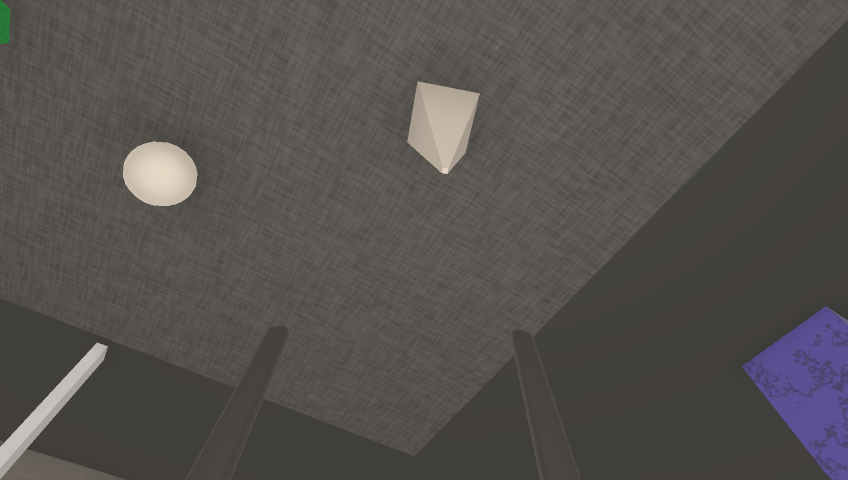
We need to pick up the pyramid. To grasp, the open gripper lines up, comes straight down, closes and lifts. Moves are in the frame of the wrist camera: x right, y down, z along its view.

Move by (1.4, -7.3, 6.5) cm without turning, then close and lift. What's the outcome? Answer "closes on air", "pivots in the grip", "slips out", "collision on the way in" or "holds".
holds

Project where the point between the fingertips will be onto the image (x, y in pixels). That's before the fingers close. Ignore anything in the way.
(437, 147)

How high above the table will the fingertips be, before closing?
5.7 cm

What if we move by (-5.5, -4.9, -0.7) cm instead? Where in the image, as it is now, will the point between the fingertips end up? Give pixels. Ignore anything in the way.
(218, 178)

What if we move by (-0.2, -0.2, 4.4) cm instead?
(399, 305)
